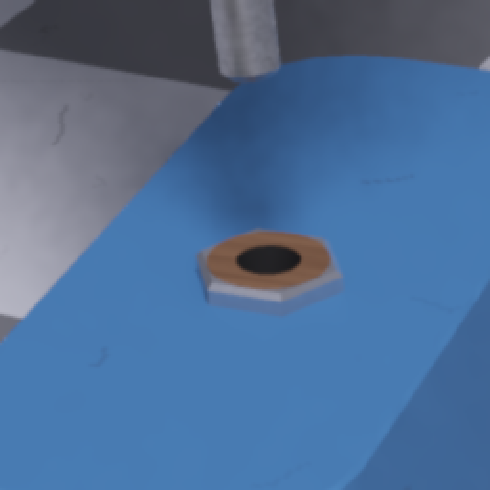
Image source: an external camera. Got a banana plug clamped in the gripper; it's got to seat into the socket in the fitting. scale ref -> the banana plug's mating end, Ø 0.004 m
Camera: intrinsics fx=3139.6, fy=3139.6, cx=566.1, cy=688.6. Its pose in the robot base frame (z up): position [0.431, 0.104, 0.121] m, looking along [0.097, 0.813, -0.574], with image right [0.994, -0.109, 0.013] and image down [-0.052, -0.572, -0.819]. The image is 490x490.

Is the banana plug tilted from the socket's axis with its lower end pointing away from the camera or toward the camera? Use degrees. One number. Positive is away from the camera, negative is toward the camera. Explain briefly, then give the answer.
If it were straight, the banana plug would be seen about 66° from end-on
It's seen about 75° from end-on
Its upper end leans 75 - 66 = 9° away from the camera, so its lower end points toward the camera
Answer: -9
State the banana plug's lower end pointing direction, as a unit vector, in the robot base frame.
[0.09, -0.16, -0.98]
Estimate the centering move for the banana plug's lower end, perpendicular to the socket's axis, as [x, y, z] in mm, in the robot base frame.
[0.5, 0.1, 0.0]
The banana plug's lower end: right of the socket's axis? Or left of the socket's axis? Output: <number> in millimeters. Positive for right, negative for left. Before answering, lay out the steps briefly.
Lower end at [252, 76], socket at [268, 260]
Gap along the axis ≈ 13.4 mm
Pushed straight in, it lands at [260, 261]
Its miss has a component of 7.9 px left
Scale that way ≈ 14.8 px/mm
Offset = 7.9 / 14.8 = 0.5 mm
Answer: -0.5
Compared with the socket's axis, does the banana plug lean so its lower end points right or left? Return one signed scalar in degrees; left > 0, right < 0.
-5
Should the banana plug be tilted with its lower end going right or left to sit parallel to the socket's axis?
Left
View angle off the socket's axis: 63 degrees
